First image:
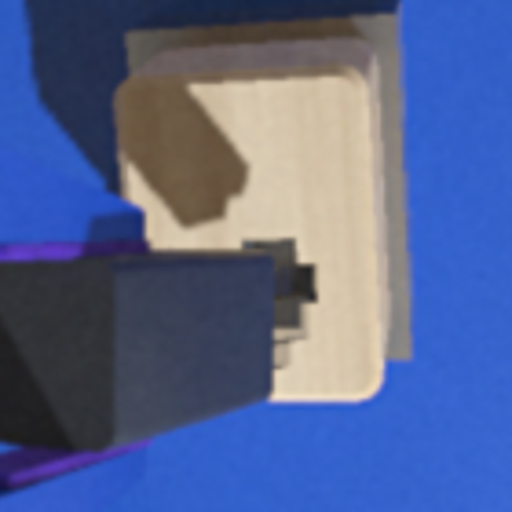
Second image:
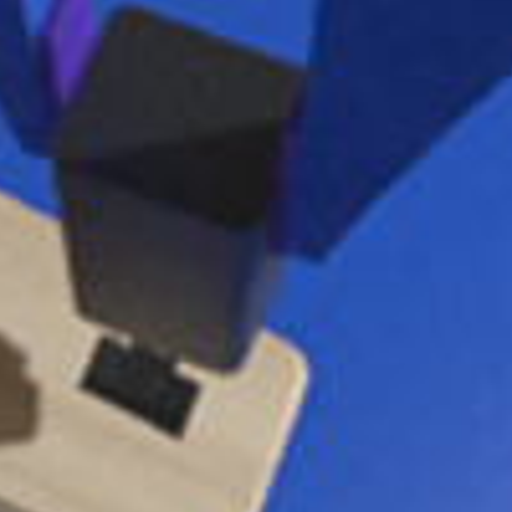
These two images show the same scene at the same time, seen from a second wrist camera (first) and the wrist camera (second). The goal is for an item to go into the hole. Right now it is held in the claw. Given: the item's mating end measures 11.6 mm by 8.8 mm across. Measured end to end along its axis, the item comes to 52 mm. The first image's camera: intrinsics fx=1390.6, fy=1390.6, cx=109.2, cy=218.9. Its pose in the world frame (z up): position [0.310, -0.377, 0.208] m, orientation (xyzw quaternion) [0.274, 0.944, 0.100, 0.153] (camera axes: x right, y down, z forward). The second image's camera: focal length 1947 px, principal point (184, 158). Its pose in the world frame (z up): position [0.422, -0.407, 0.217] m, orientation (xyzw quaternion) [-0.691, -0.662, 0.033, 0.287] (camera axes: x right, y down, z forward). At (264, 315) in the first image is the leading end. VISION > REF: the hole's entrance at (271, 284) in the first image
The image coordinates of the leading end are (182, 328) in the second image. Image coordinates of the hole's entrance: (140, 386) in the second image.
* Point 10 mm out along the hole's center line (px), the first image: (261, 310)
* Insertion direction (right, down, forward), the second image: [-0.34, 0.44, 0.83]

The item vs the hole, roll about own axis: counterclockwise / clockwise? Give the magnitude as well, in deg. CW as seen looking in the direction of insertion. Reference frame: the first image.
0.0°

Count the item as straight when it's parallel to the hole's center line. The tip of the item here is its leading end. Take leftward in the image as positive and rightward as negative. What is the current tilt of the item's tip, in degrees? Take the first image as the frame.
-18.1°
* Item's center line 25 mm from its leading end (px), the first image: (176, 330)
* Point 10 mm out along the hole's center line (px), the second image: (173, 351)
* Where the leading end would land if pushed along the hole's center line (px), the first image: (278, 279)

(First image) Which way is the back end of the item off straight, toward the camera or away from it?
Toward the camera, by 9.7°.

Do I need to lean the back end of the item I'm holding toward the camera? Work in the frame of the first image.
No.
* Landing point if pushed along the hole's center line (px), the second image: (139, 376)
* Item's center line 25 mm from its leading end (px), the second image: (182, 242)
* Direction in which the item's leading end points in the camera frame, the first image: [0.46, 0.00, 0.89]

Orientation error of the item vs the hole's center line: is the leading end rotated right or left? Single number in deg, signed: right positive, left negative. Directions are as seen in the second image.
19.5
